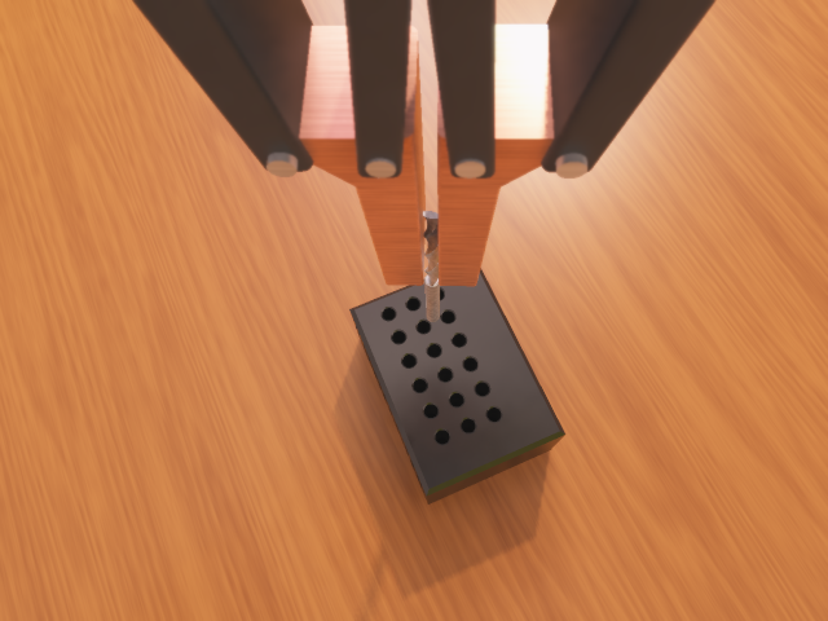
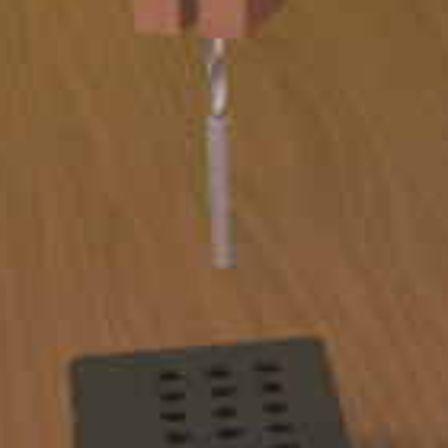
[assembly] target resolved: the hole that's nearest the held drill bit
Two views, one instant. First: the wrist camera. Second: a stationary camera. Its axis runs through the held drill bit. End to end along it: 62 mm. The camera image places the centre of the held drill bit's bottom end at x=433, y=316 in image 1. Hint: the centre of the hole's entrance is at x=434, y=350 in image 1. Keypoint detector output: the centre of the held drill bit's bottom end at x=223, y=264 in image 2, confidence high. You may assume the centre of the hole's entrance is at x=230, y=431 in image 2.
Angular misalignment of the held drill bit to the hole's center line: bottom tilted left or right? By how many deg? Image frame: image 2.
0°
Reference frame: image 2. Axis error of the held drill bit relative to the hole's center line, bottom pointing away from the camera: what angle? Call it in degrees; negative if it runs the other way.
0
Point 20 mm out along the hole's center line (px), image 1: x=433, y=331
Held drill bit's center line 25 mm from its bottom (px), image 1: x=432, y=283
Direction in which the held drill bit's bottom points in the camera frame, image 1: [0.03, 0.37, 0.93]
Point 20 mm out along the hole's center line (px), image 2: x=226, y=330
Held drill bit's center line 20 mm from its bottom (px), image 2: x=219, y=160
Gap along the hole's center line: 33 mm
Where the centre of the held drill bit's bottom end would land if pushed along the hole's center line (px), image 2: x=230, y=432
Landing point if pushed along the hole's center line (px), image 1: x=433, y=349
